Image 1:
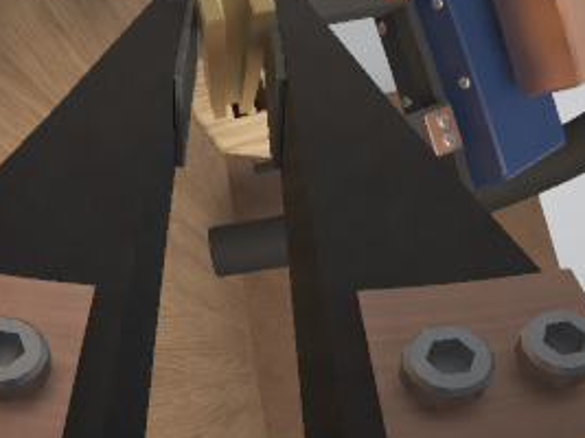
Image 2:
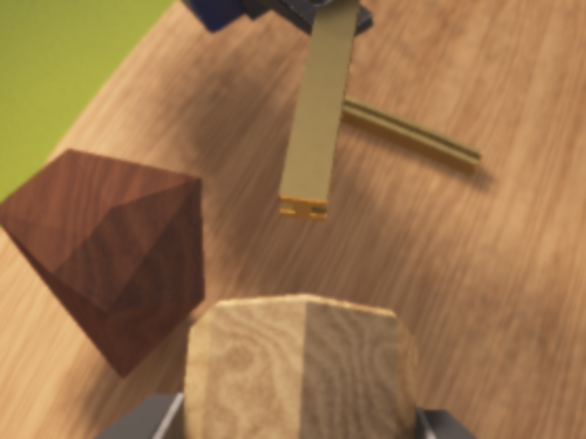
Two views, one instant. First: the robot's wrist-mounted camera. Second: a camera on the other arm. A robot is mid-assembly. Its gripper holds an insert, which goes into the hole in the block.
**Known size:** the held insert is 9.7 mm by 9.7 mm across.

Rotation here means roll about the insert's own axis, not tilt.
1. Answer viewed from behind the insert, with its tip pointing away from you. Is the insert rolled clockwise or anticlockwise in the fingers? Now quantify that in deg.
Anticlockwise, 15°
